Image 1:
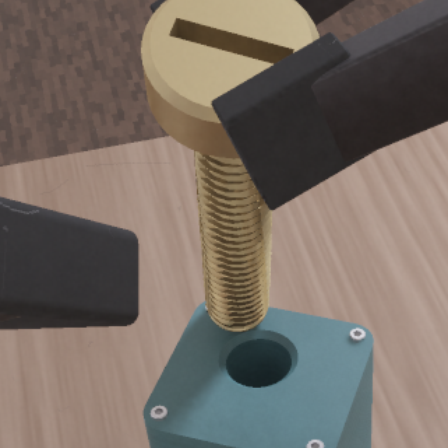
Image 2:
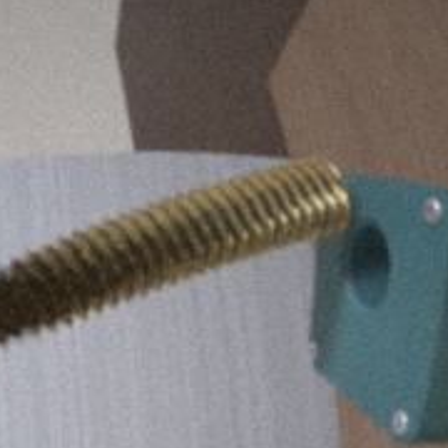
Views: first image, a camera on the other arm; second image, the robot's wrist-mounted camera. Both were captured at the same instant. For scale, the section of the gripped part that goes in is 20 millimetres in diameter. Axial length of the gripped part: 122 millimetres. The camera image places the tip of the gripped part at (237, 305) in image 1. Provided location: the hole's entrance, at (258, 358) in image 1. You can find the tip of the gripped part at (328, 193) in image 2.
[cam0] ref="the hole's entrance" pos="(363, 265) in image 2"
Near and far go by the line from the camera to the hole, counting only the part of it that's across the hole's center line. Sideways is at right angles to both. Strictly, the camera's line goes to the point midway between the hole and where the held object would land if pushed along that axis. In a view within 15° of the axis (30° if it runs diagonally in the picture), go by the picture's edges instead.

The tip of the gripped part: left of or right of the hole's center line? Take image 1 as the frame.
left
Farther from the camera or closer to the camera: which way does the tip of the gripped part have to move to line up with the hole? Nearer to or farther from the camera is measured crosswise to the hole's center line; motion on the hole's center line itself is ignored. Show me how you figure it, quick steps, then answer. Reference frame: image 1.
Image 1: leading end at (237, 305), hole at (258, 358)
Image 2: leading end at (328, 193), hole at (363, 265)
Let g be the gap along the axis, d the offset away from image 1's camera, and s the offset to the right in image 1
s ≈ -4.8 mm
In image 1 it looks 17.1 mm out along the axis: 0.69 g + 0.73 d + 0.01 s = 17.1
In image 2 it looks -17.7 mm across the axis (down is positive): -0.97 d - 0.25 s = -17.7
Solving: g = 4.2 mm, d = 19.5 mm
=> closer
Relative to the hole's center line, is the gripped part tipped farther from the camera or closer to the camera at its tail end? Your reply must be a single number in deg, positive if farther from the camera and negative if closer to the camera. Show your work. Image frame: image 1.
If it were straight, the gripped part would be seen about 46° from end-on
It's seen about 27° from end-on
Its tail end leans 46 - 27 = 19° closer to the camera, so its leading end points farther from the camera
=> -19
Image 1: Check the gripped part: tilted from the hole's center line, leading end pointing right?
no
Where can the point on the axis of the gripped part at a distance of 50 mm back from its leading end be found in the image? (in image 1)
(235, 222)
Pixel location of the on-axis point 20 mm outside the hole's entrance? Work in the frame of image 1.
(254, 311)
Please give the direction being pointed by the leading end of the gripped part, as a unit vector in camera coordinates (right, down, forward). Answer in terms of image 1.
[-0.05, 0.39, 0.92]
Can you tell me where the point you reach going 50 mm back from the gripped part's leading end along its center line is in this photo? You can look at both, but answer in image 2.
(148, 249)
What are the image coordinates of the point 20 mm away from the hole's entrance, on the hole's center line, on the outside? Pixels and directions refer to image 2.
(287, 259)
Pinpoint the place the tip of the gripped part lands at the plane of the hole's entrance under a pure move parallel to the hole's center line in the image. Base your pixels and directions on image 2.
(343, 195)
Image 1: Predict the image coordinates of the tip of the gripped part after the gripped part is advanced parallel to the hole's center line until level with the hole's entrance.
(238, 314)
